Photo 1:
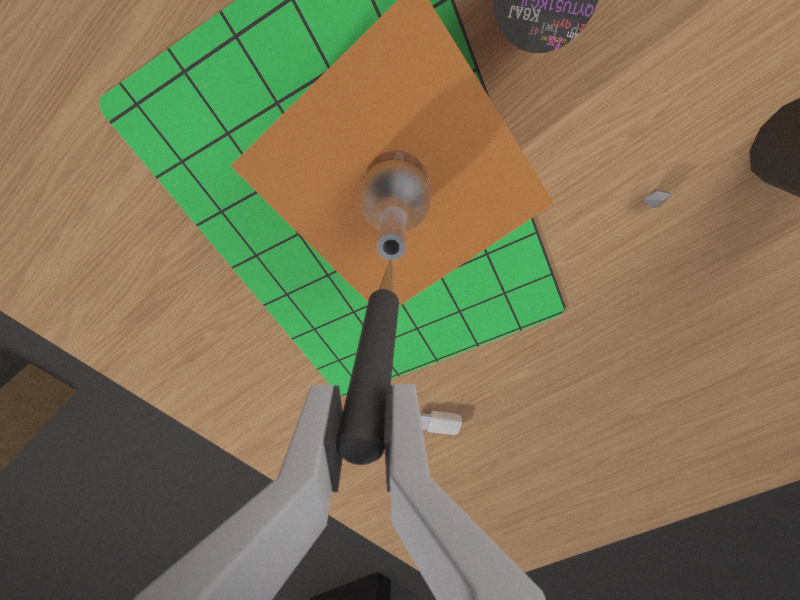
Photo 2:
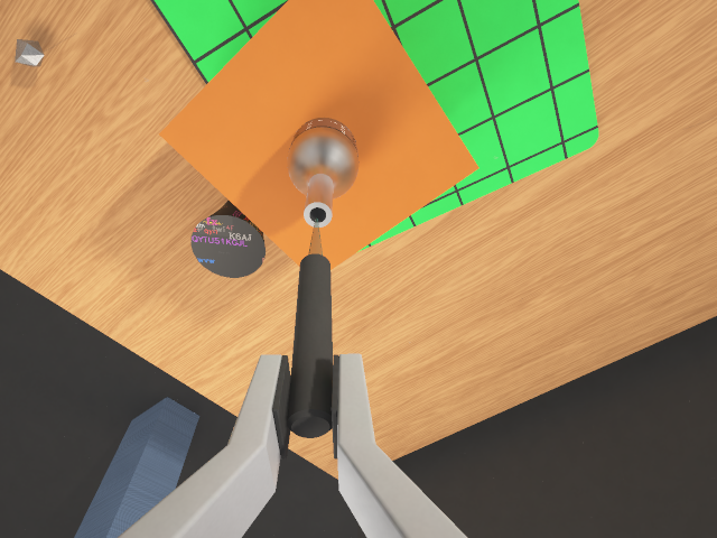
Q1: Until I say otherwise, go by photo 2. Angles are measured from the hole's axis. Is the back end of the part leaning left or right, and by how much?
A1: Right, 2.2°

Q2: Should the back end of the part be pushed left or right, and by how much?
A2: Left, 2.2°

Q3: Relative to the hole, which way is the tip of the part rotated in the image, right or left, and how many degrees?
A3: Left, 2.2 degrees

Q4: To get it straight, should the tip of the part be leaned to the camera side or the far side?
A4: Lean it 1.7° to the far side.

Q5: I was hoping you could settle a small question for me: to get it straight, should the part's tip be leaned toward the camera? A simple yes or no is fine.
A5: No

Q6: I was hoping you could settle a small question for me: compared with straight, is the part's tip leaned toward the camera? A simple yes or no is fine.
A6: Yes

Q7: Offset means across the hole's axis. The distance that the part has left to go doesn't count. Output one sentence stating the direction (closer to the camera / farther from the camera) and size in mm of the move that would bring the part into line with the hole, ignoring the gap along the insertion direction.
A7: Move it 2.1 mm farther from the camera.

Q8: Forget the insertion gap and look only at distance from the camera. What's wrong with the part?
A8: Too close to the camera.
